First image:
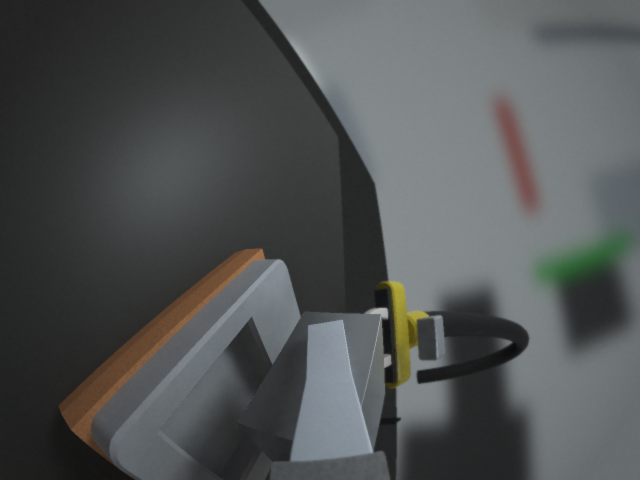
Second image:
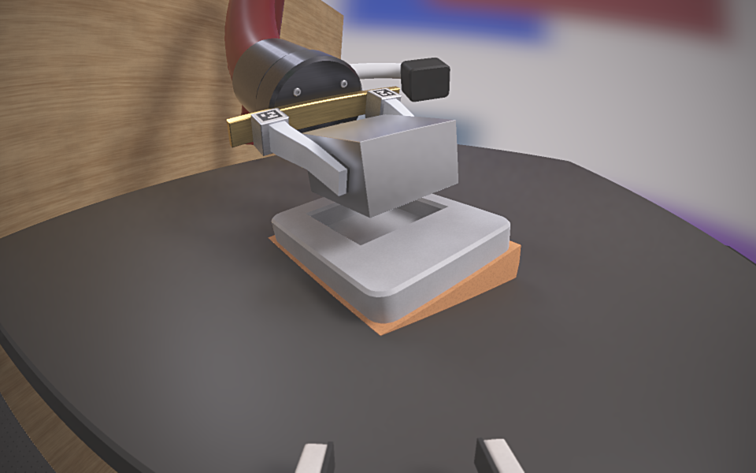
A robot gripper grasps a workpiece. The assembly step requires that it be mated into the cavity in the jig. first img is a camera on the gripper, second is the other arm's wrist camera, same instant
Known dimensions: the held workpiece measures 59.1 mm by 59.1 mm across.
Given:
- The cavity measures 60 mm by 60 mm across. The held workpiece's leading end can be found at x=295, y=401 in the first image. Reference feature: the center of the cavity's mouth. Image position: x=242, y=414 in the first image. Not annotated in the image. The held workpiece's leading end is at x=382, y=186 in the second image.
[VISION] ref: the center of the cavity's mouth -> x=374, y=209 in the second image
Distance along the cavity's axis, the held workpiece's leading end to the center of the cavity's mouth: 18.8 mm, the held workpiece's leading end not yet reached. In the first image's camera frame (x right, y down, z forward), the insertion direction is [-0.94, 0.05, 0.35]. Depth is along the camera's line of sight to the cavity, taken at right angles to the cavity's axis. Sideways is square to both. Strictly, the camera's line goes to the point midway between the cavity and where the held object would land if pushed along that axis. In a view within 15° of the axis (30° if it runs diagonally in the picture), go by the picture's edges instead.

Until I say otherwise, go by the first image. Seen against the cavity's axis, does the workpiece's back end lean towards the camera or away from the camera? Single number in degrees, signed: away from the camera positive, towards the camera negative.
0
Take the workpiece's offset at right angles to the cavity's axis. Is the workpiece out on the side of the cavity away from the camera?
Yes
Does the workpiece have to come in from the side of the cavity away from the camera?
Yes
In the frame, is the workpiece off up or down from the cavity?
up
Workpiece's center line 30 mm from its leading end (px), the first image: x=362, y=411
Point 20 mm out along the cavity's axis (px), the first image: x=282, y=426
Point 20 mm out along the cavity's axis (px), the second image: x=370, y=178
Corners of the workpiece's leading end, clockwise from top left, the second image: x=311, y=191, x=390, y=165, x=458, y=183, x=370, y=218
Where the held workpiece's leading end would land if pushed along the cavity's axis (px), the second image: x=385, y=217
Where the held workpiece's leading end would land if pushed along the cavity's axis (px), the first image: x=259, y=392
